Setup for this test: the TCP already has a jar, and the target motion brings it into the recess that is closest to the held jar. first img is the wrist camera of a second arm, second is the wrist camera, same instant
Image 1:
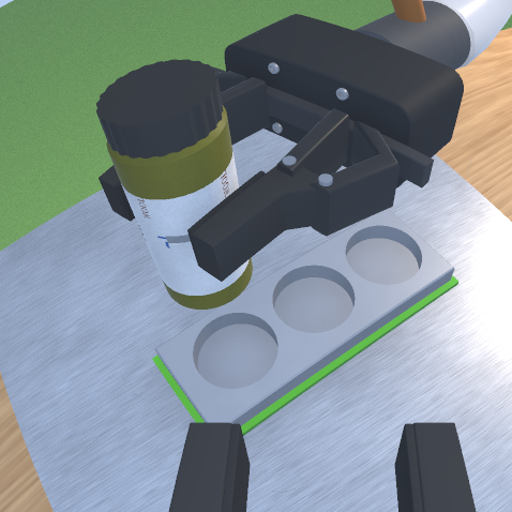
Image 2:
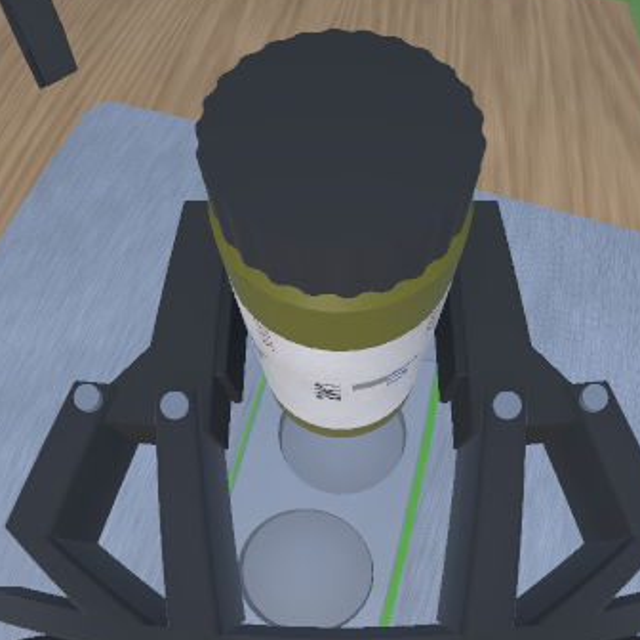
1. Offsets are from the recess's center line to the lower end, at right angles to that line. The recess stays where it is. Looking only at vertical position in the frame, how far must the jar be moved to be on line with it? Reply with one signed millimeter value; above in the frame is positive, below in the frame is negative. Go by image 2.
-2.0 mm
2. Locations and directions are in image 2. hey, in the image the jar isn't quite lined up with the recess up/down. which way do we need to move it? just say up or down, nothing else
down
